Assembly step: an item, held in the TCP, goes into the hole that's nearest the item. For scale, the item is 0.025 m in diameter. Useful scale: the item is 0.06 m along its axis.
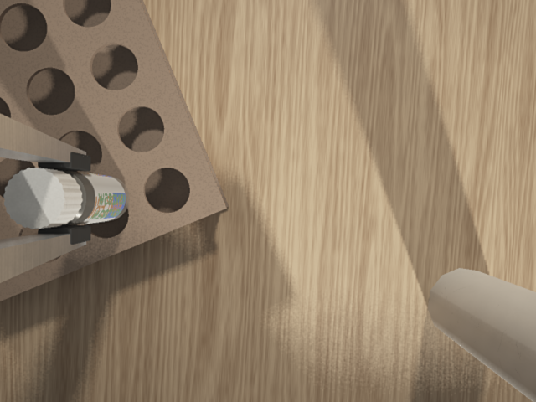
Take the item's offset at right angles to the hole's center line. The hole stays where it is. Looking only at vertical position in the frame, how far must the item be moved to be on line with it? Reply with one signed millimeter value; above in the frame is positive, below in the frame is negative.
-9.3 mm

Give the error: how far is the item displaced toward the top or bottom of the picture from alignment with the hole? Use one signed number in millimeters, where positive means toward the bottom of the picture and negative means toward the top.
-9.3 mm

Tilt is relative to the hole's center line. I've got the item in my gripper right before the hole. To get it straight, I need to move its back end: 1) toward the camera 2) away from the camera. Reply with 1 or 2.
1

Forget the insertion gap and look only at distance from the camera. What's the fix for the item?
Move it away from the camera.

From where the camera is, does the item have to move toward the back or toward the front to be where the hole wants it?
back

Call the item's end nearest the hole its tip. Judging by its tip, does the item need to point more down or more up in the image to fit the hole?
up

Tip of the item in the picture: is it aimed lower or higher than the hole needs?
lower

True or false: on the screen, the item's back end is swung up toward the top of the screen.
True
